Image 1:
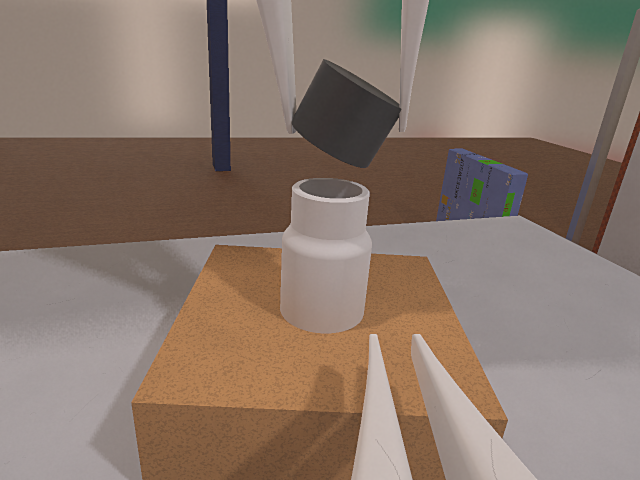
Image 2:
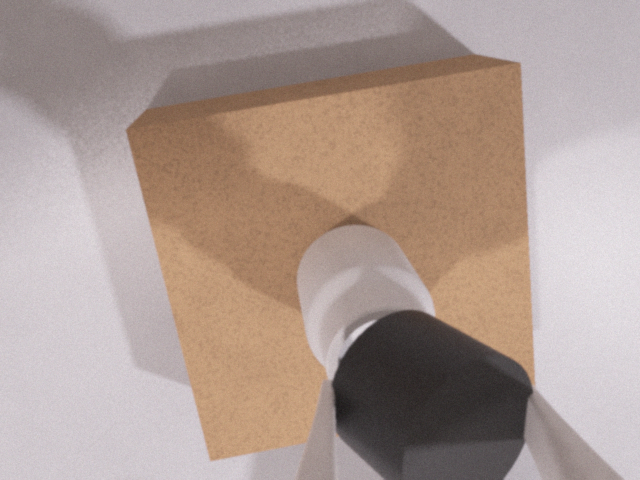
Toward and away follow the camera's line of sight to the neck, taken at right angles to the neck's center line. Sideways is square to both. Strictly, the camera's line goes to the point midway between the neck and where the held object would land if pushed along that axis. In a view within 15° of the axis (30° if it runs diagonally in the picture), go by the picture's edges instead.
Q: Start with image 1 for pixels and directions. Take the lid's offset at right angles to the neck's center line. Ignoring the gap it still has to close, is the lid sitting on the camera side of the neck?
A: No
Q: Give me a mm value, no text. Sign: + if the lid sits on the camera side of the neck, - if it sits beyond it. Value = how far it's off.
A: -6
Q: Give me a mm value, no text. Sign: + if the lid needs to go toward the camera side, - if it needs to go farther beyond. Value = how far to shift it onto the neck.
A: 6
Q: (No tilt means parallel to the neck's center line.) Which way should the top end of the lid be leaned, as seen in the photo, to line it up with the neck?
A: Left
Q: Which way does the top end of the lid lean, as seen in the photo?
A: Right
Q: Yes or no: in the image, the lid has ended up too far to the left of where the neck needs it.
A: Yes
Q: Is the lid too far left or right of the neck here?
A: left
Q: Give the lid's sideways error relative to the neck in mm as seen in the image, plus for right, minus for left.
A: -2 mm
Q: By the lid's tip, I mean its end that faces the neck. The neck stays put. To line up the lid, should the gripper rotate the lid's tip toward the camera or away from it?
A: Rotate the tip 2.2° toward the camera.
